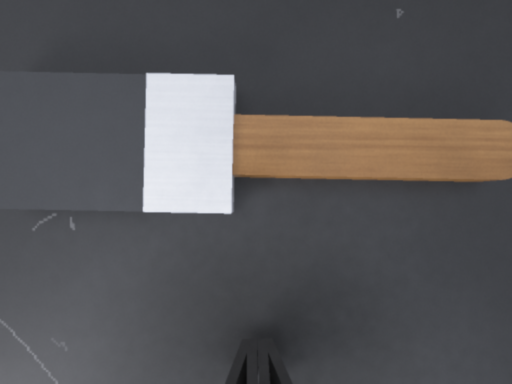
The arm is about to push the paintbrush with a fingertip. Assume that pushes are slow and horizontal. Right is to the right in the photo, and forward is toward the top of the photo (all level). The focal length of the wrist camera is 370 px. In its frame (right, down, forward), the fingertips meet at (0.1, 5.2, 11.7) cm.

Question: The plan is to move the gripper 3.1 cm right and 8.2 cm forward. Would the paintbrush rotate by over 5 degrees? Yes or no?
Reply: Yes

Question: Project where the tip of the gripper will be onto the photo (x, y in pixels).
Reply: (353, 100)

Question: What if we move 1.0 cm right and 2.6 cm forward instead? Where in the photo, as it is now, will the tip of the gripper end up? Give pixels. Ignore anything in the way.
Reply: (289, 275)
